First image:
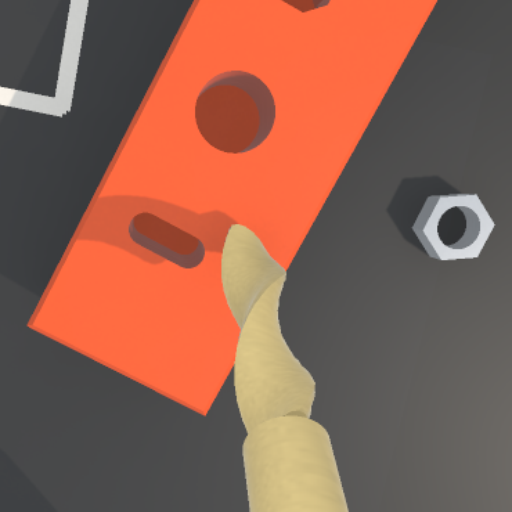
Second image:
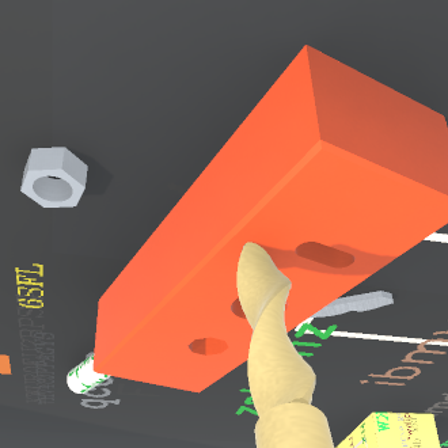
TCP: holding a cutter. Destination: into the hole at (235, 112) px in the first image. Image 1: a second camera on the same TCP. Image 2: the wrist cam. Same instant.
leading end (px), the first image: (248,246)
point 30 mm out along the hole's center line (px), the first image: (258,94)
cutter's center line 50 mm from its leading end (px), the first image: (290,467)
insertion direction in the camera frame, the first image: [-0.03, -0.16, 0.99]
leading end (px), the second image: (259,261)
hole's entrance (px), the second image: (259,306)
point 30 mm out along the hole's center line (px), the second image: (267,427)
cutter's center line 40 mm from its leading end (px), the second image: (285,395)
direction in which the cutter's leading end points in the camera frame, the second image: [-0.02, -0.56, 0.83]
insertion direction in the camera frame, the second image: [-0.01, -0.86, 0.51]
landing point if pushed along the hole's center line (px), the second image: (258,252)
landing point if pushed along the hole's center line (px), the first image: (246,245)
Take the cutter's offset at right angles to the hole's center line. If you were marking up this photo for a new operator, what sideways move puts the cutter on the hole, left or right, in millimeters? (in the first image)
Left, 2.3 mm
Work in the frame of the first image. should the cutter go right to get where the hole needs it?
no
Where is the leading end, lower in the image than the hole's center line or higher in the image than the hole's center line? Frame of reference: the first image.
lower
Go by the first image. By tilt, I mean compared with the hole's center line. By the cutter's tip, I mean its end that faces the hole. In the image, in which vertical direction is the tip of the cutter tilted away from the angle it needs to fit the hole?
Up
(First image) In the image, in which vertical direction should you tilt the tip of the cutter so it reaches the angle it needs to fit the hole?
Down
